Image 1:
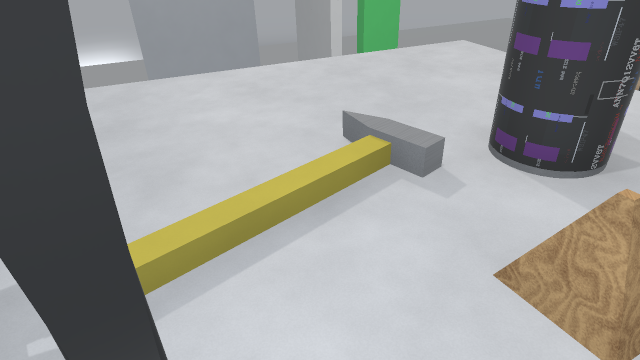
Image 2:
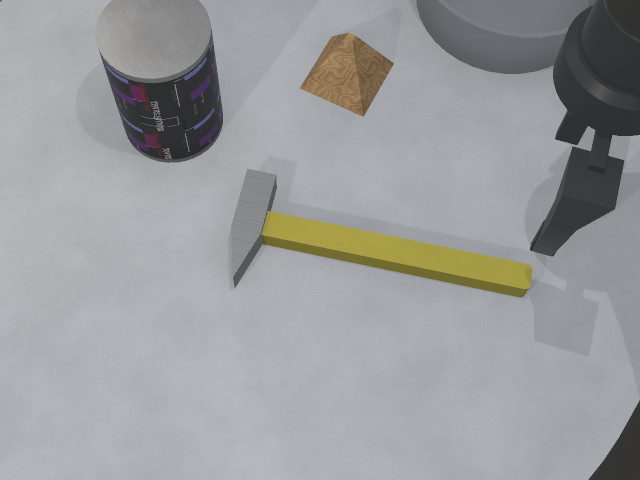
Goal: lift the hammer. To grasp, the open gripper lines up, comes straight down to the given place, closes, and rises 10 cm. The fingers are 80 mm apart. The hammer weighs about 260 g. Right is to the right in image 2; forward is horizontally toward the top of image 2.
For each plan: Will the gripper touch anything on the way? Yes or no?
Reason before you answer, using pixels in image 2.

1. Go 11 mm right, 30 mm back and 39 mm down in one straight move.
Path of the gripper's tip: (554, 192) to (561, 256)
Height above the table: 54 mm to 15 mm
Nothing is in the way.
Answer: No
